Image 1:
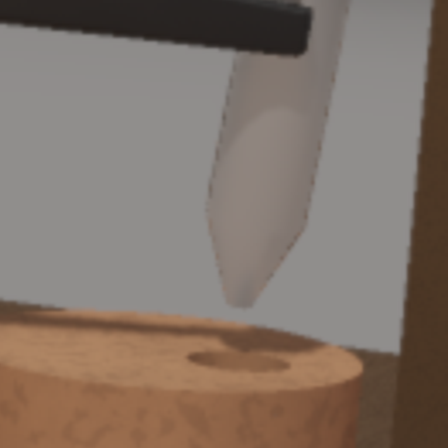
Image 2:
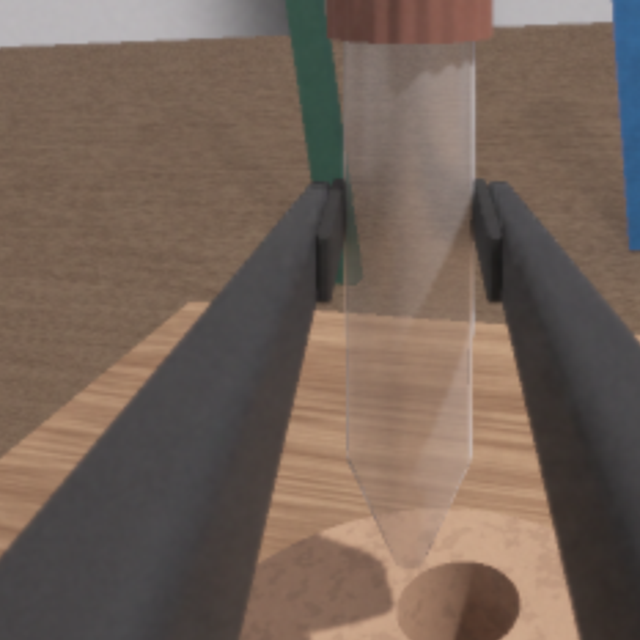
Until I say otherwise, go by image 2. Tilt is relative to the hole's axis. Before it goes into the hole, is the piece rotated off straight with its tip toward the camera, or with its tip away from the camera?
It's rotated with its tip toward the camera.
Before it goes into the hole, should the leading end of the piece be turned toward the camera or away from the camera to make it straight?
away
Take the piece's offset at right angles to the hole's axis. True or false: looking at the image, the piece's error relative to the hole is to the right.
False
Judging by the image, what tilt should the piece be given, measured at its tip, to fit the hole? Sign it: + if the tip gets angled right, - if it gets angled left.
7°
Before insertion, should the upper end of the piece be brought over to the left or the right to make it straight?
left
